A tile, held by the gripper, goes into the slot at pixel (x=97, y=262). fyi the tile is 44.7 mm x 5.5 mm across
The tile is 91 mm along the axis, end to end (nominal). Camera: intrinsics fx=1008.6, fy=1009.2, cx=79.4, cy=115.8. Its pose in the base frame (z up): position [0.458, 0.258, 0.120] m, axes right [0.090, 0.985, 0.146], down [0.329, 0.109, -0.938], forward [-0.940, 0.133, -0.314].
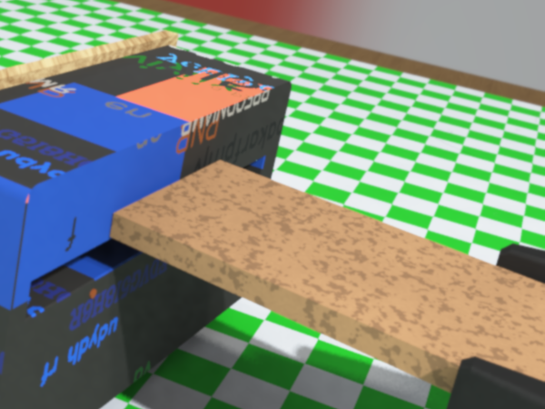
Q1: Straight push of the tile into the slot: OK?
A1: No. Turn the tile 2 deg clockwise, as seen from its back end. Move the tile 19 mm down in the image and 18 mm toward the camera. Then push it straight in.

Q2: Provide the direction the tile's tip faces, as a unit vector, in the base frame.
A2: [-0.66, -0.75, 0.01]

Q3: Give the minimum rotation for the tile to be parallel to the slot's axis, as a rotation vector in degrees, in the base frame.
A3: [0, 0, 2]
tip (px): (168, 195)
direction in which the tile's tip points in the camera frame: [-0.80, -0.31, 0.52]
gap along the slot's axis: 1 mm
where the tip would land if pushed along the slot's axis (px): (164, 193)
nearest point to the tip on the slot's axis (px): (101, 264)
